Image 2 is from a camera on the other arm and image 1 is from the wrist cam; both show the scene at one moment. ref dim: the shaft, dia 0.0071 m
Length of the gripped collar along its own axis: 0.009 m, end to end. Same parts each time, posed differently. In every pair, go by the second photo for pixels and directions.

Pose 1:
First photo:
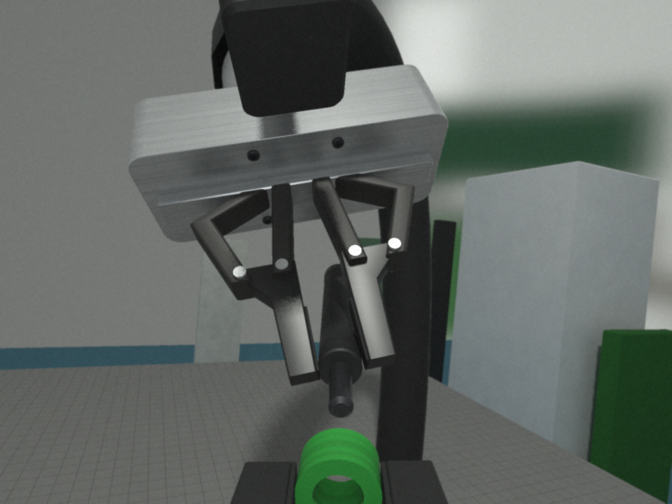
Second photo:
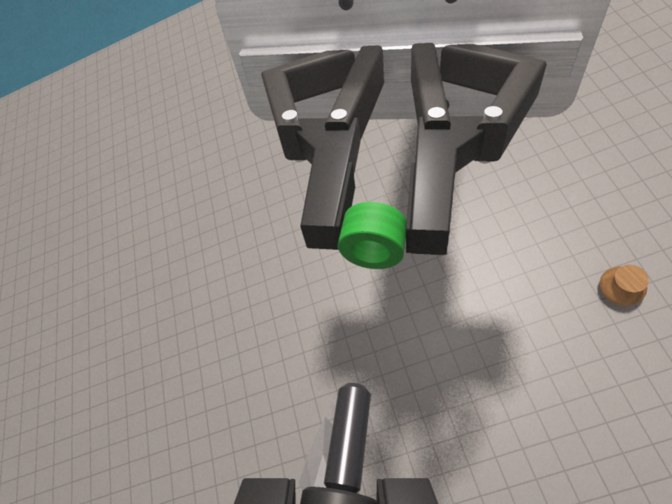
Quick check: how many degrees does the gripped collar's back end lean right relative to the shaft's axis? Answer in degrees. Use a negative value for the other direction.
2
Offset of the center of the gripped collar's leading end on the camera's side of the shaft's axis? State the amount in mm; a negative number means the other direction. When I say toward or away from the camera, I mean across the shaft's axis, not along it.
9.6
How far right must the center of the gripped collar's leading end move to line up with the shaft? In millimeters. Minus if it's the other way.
0.9
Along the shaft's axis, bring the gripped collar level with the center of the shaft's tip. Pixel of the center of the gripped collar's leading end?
x=353, y=369

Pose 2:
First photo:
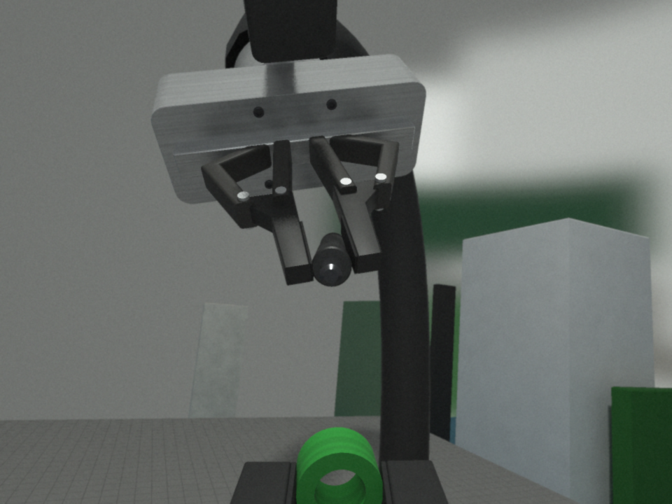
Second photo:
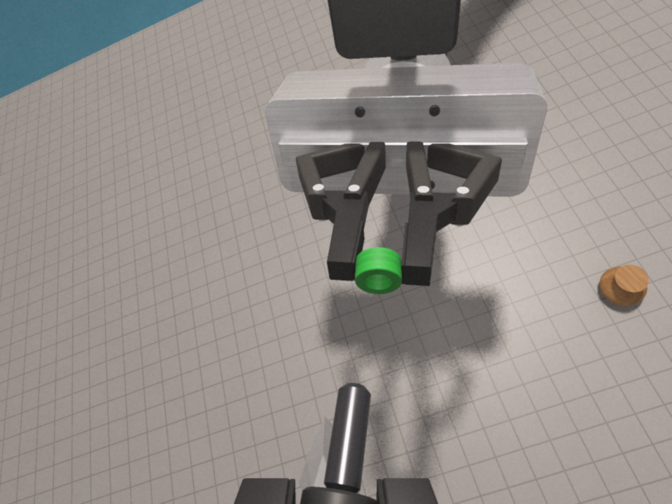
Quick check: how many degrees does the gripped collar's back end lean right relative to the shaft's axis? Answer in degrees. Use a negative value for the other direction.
-5
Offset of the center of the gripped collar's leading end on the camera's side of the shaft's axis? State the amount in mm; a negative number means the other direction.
-30.7
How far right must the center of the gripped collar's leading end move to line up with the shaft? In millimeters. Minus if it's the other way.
-2.5
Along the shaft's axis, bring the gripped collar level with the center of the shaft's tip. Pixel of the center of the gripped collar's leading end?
x=361, y=424

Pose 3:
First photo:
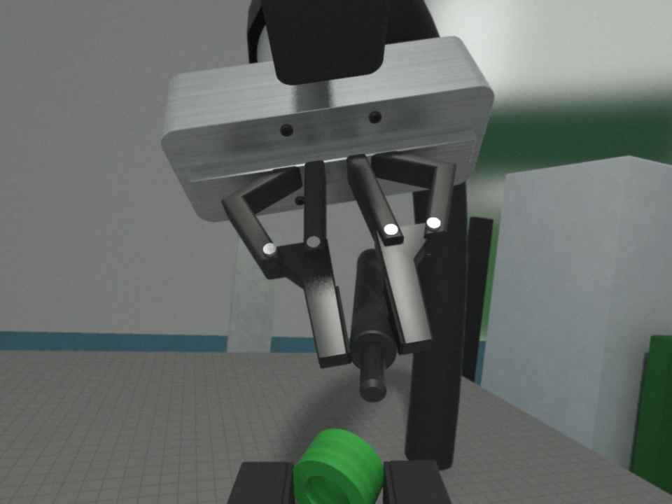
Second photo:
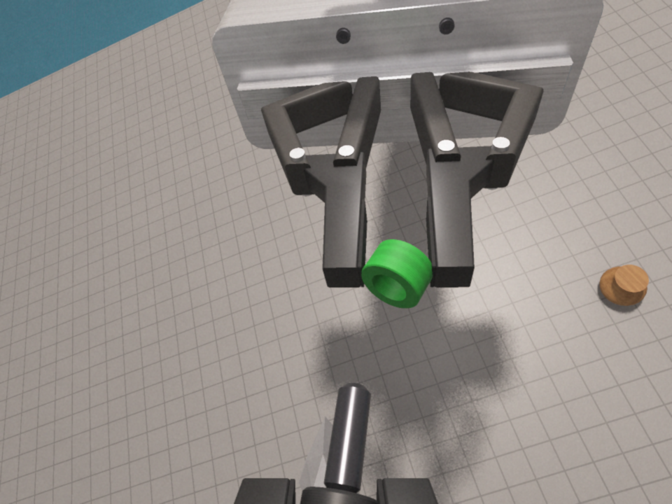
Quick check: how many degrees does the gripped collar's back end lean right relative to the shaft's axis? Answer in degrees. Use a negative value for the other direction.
22
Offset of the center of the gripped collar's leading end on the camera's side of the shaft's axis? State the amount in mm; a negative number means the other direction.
2.0
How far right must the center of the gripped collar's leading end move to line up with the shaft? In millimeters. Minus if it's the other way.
-4.9
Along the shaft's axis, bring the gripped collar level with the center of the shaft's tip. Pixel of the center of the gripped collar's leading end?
x=378, y=386

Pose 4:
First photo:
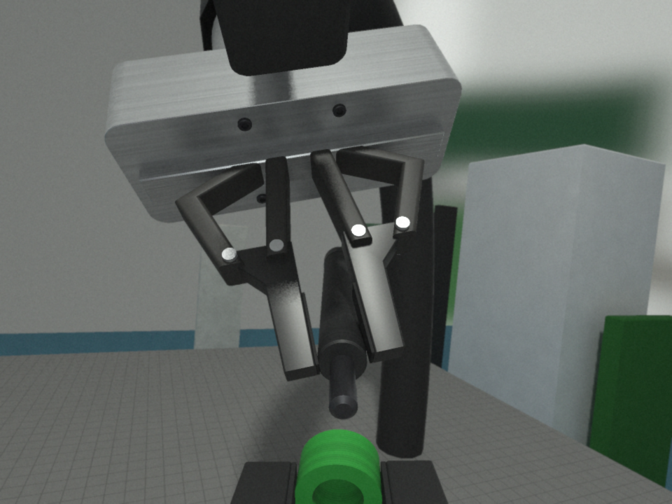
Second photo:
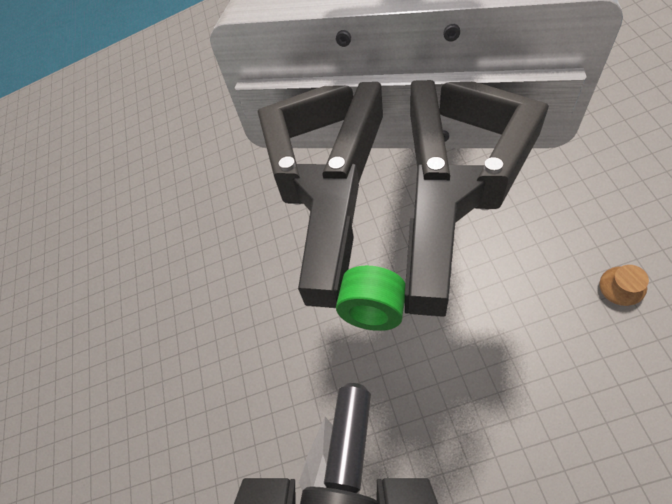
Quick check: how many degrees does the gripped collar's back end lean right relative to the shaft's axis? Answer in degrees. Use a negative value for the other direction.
3
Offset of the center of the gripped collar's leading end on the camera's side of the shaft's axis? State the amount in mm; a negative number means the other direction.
1.6
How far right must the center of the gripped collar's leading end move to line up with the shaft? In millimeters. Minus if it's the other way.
-0.8
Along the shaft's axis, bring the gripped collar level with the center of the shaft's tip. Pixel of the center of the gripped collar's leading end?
x=359, y=384
